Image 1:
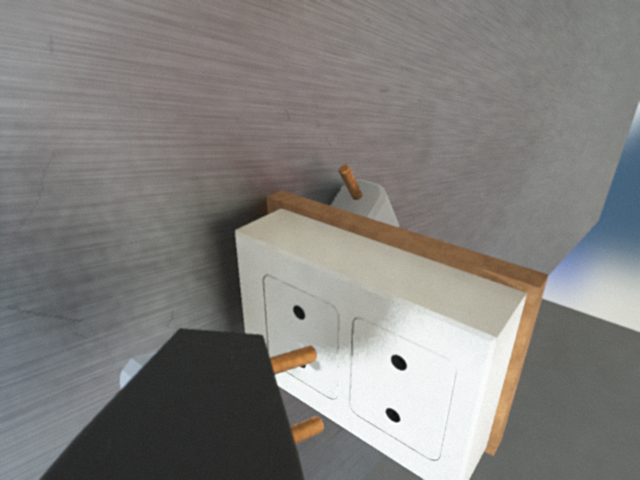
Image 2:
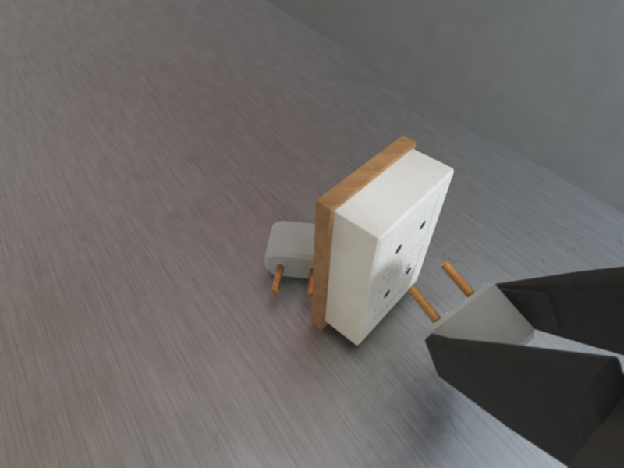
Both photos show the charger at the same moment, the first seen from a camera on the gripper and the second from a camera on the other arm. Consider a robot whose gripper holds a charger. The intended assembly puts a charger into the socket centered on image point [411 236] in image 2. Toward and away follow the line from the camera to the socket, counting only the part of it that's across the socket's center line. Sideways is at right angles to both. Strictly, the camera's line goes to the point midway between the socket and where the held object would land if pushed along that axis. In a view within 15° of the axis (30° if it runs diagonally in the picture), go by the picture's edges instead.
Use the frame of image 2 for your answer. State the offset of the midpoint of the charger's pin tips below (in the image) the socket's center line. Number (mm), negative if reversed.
10.7
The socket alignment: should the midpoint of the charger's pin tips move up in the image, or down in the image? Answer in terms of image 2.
up
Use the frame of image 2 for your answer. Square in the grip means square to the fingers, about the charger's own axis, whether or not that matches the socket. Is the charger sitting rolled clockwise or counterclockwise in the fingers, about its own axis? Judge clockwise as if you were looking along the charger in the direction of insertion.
counterclockwise
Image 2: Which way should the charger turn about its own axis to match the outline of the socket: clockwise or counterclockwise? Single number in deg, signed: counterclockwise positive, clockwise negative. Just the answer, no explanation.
-21
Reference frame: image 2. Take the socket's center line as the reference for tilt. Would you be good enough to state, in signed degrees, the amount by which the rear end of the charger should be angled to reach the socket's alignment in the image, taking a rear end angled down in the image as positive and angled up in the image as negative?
-19°
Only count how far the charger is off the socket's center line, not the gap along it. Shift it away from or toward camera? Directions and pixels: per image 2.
Toward
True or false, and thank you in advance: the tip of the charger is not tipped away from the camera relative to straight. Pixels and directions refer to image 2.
True
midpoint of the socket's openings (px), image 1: (395, 390)
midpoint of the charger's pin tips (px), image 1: (316, 388)
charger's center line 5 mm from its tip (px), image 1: (300, 394)
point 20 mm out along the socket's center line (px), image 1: (352, 442)
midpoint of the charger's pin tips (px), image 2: (427, 275)
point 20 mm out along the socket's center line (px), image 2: (452, 261)
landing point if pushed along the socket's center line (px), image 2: (404, 260)
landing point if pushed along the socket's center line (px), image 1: (343, 362)
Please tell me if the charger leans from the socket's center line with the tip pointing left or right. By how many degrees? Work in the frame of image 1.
right, 19°
